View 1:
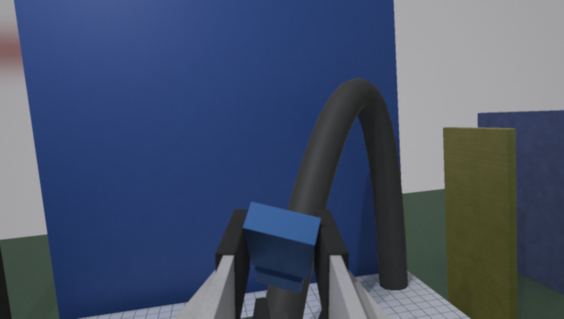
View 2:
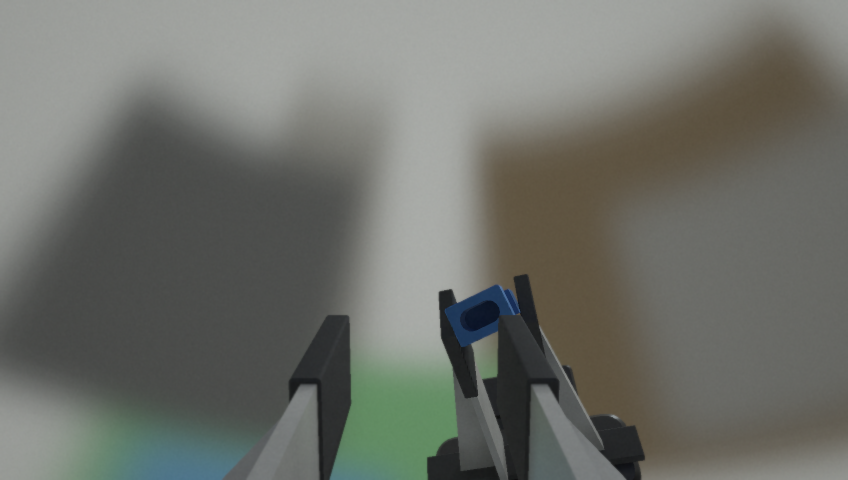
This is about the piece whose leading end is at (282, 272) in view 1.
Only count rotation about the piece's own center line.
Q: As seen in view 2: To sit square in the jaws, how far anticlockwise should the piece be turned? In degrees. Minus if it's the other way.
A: -14

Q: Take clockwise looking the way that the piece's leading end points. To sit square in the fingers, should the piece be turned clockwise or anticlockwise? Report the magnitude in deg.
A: Anticlockwise, 14 deg
